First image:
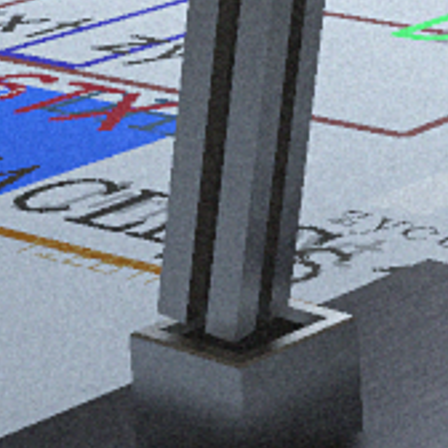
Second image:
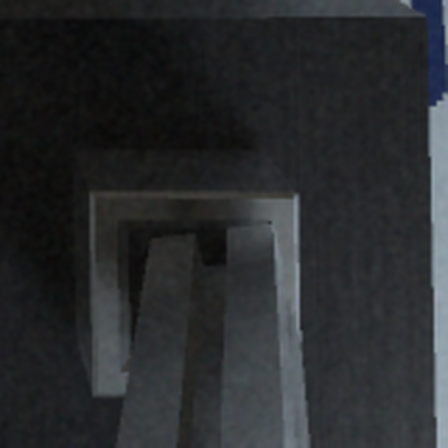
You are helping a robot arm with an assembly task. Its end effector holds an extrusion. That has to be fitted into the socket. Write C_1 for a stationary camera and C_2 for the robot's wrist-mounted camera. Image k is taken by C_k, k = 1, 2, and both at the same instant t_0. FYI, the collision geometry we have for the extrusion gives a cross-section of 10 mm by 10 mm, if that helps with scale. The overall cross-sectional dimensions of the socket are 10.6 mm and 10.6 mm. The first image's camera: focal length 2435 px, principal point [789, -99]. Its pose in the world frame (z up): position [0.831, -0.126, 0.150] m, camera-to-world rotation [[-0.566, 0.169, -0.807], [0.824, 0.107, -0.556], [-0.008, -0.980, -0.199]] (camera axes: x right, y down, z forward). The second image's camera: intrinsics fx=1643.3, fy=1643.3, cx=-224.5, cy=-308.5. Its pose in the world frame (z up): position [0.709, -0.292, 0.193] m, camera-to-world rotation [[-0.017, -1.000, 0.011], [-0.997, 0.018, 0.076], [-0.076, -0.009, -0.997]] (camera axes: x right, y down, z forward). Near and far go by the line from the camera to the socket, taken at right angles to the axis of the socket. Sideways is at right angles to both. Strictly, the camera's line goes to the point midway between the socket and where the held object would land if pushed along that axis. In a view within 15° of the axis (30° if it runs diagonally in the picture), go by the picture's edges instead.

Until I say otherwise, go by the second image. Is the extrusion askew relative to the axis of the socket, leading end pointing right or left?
right
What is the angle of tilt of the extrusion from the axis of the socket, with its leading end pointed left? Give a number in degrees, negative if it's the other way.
-11
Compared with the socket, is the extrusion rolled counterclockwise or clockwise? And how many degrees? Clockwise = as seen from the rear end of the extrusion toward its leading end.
counterclockwise, 12°
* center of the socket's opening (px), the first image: [244, 323]
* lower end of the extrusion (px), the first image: [223, 310]
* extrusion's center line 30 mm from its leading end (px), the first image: [251, 54]
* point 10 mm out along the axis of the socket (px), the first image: [239, 235]
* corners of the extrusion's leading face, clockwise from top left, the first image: [156, 312], [213, 280], [288, 309], [234, 343]
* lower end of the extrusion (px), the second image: [225, 291]
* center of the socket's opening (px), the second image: [195, 296]
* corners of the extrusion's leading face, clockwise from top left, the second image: [150, 238], [273, 223], [301, 345], [177, 358]
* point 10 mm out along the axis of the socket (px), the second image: [218, 342]
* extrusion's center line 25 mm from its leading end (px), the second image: [220, 424]
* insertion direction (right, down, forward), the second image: [0.08, 0.01, 1.00]
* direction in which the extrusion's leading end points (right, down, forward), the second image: [0.27, -0.01, 0.96]
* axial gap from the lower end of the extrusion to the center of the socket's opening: 1 mm
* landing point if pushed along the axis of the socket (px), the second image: [222, 285]
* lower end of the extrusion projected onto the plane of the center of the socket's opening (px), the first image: [224, 322]
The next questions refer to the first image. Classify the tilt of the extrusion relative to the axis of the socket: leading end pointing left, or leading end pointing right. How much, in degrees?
left, 8°
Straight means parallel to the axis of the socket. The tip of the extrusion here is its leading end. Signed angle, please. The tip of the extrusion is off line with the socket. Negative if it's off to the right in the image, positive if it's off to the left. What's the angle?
8°
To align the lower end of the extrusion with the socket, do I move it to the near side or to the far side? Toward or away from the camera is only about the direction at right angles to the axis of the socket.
near side
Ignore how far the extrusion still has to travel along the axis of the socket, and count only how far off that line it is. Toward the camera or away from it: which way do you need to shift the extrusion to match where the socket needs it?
Toward
